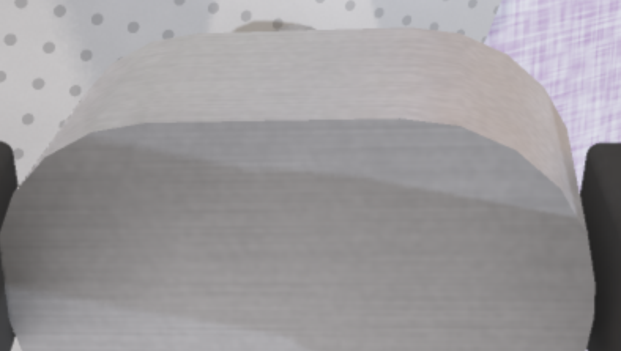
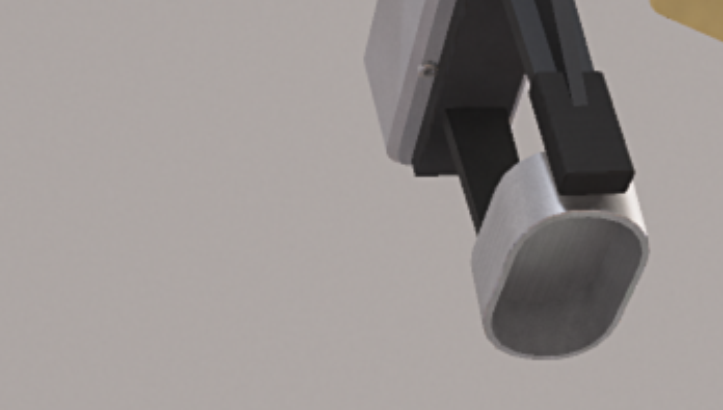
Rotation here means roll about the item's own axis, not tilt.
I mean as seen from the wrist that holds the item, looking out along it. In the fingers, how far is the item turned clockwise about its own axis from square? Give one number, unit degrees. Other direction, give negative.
-5

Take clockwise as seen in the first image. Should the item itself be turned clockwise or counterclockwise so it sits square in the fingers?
clockwise

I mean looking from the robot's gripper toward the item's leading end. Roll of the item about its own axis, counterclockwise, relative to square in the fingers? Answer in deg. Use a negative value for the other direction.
5

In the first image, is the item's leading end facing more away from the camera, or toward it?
away
